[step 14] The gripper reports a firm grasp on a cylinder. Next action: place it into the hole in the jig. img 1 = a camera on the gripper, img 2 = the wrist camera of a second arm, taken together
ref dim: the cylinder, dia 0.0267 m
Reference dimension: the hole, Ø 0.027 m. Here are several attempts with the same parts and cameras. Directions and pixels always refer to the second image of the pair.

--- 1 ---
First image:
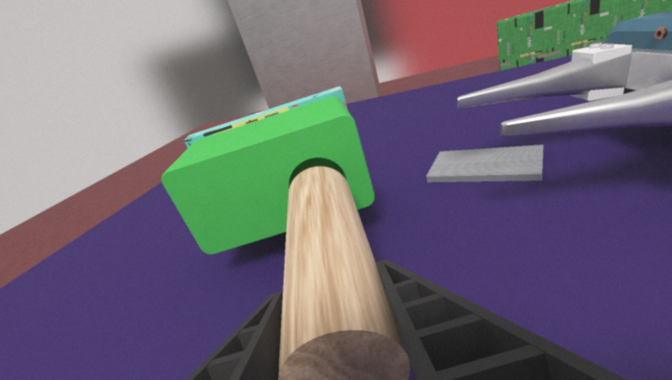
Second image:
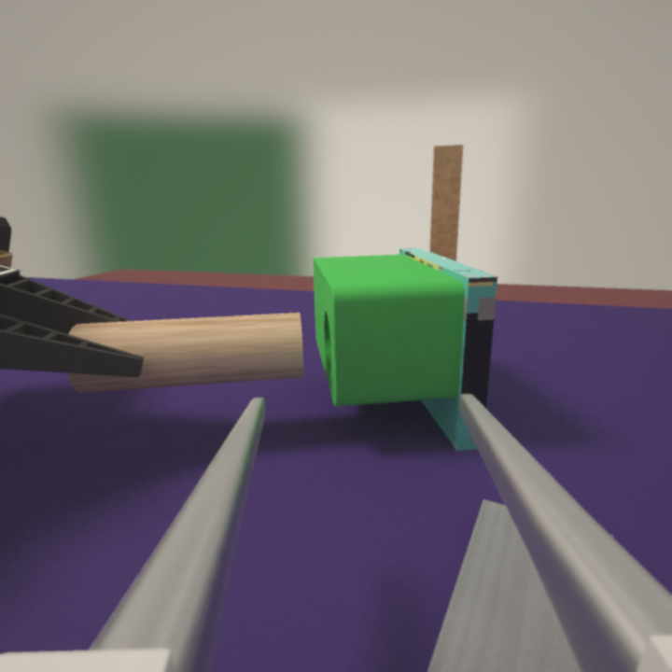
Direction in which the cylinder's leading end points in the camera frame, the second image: [0.99, -0.06, 0.12]

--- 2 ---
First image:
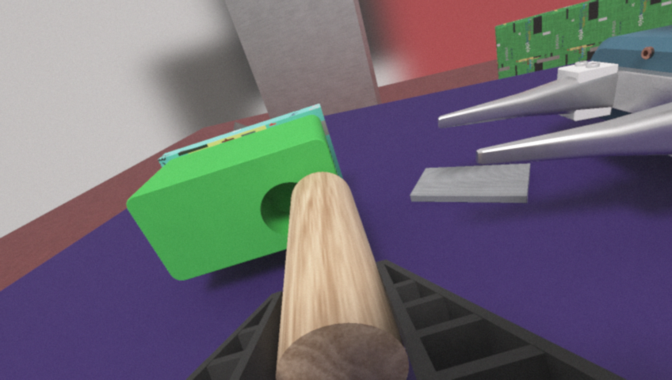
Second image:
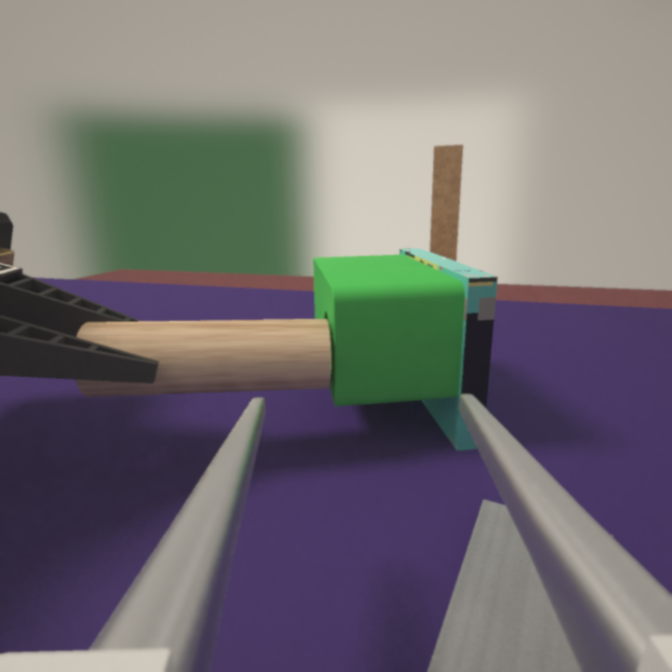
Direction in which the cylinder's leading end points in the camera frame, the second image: [0.99, -0.02, 0.13]

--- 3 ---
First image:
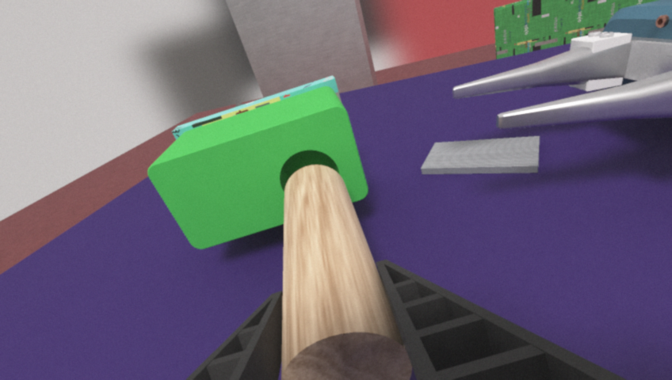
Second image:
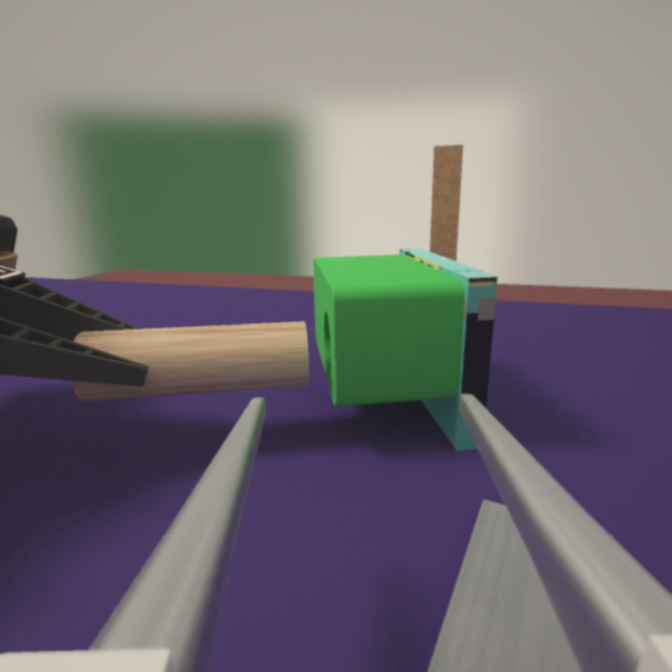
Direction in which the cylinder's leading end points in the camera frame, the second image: [0.99, -0.05, 0.14]

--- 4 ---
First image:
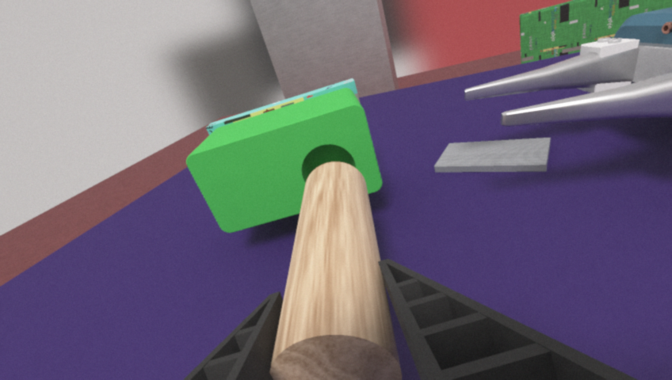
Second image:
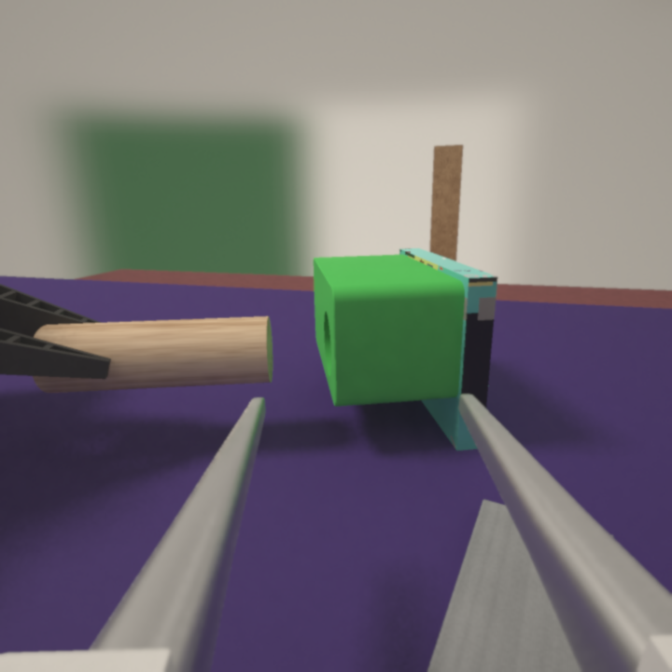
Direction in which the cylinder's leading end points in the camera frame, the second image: [1.00, -0.04, 0.06]
